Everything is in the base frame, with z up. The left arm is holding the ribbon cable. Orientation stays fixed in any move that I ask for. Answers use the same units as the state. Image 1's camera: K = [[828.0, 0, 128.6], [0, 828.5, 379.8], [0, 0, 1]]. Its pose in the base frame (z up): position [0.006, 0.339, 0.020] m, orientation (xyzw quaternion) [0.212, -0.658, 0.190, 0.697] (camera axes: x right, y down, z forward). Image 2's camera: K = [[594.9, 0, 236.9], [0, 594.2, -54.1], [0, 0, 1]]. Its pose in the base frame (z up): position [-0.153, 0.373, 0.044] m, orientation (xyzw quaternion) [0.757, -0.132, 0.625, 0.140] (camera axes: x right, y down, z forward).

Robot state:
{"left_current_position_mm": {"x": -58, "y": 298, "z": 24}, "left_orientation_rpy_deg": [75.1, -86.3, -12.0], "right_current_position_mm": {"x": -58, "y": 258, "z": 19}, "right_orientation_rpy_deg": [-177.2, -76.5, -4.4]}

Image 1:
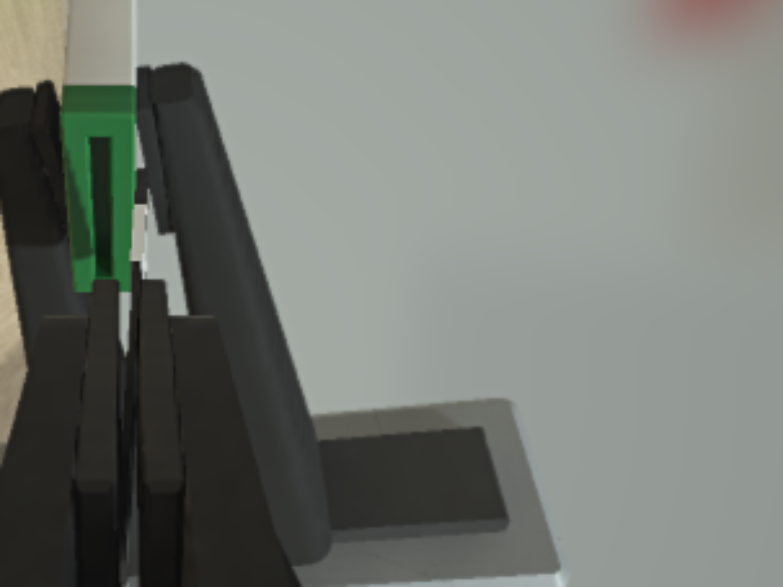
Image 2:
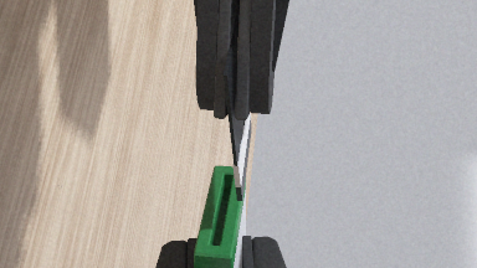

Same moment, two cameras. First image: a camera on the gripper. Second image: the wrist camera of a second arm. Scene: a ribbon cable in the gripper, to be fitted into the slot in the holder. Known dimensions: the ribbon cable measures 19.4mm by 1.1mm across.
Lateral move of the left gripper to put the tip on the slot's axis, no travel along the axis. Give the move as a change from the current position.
{"x": -5, "y": 0, "z": -4}
